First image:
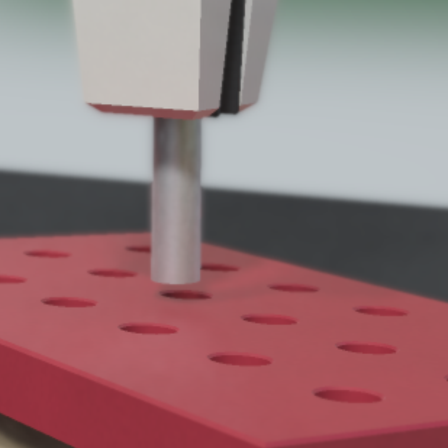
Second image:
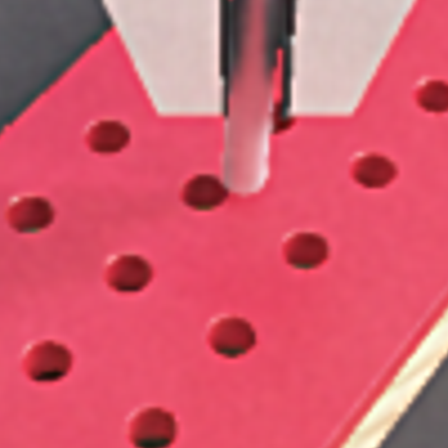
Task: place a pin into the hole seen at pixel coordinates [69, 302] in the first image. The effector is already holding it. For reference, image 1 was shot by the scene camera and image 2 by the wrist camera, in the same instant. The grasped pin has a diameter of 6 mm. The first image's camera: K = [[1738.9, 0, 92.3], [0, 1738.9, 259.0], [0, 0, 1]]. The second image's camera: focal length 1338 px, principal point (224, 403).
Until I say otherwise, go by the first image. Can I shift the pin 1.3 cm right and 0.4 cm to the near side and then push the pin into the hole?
No. That move goes the wrong way. Tilt the pin's rear end 2 deg right, pivoting on its bottom. Shift the pin 1.3 cm left and 0.4 cm to the near side. Then slide it straight in.
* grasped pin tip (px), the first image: (175, 279)
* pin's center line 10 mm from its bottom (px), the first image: (176, 197)
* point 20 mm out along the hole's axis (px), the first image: (77, 134)
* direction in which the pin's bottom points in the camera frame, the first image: [0.00, 0.98, 0.17]
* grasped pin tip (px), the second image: (243, 176)
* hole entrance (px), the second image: (305, 249)
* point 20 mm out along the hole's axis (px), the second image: (313, 151)
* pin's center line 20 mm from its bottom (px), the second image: (251, 76)
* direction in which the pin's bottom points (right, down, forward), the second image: [-0.04, 0.47, 0.88]
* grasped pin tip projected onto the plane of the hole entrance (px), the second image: (243, 188)
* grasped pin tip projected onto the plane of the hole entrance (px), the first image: (174, 301)
